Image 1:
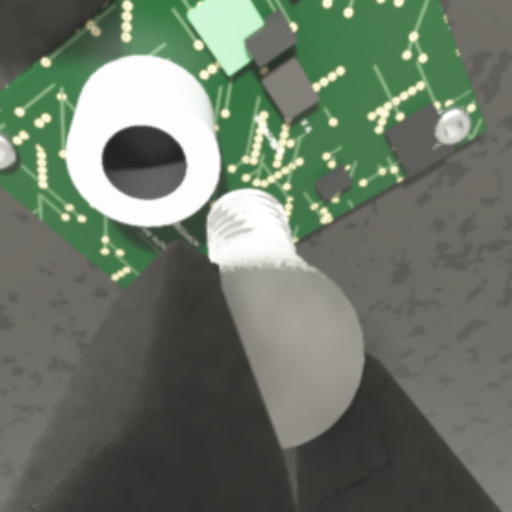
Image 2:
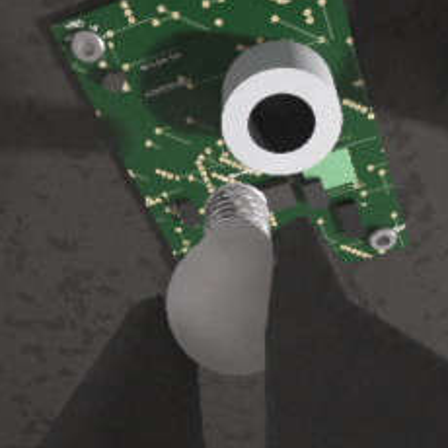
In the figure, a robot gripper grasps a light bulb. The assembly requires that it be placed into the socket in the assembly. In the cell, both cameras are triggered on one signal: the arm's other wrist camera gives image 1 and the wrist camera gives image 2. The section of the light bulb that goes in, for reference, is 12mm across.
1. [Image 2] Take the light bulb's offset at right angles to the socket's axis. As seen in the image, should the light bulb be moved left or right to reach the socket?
Right

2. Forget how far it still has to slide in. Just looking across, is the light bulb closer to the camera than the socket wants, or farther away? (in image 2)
farther away

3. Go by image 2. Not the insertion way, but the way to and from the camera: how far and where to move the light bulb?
12 mm closer to the camera

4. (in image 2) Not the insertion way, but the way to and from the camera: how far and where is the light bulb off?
12 mm too far from the camera
